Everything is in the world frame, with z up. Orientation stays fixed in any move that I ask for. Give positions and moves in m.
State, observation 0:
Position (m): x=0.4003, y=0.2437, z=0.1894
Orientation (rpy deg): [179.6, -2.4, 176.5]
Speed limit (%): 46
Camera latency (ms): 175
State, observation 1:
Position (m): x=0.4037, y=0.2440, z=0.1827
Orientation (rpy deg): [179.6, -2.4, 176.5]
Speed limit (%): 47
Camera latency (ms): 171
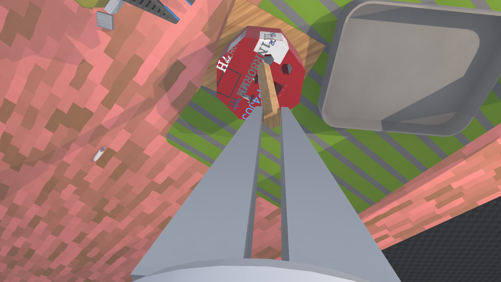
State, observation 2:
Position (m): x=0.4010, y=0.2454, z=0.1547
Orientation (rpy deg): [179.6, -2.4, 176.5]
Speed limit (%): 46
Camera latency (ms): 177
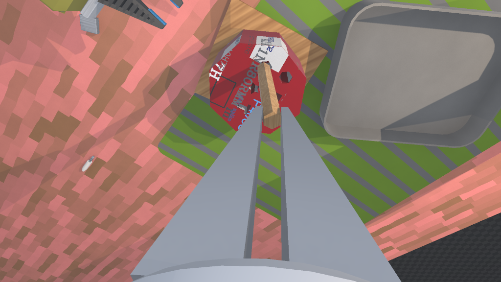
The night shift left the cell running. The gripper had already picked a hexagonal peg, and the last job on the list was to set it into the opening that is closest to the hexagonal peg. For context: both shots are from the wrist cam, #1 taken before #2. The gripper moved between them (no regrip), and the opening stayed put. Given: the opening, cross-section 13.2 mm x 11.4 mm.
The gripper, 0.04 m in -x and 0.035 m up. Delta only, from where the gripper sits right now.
x=-0.0400, y=0.0000, z=0.0350
